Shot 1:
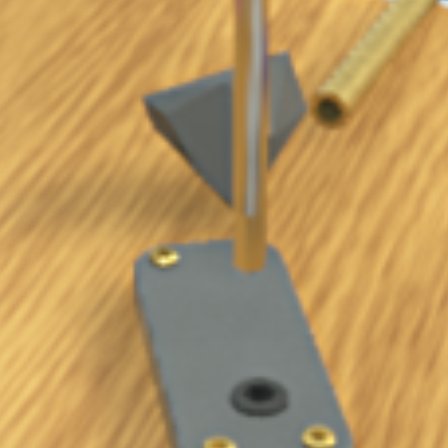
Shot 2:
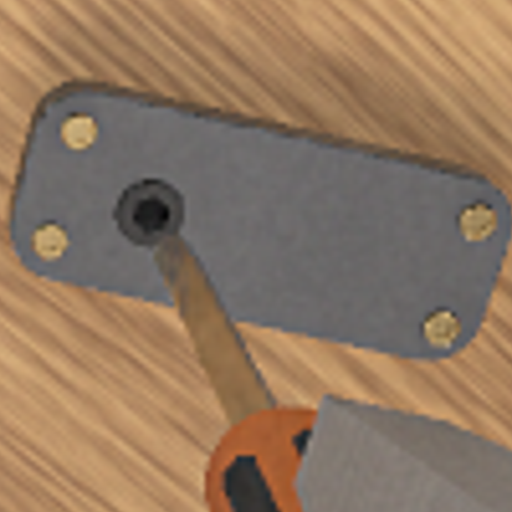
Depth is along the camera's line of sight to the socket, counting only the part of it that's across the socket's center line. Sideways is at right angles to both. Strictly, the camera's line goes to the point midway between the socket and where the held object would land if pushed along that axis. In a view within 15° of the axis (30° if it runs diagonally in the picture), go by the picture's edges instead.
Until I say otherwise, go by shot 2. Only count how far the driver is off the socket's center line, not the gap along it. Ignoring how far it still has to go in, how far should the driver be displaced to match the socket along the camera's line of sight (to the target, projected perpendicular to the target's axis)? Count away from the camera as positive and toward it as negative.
+2.1 mm

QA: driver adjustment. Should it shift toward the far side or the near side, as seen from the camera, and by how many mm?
Far side, 2.1 mm

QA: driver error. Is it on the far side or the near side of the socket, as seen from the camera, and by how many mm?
Near side, 2.1 mm
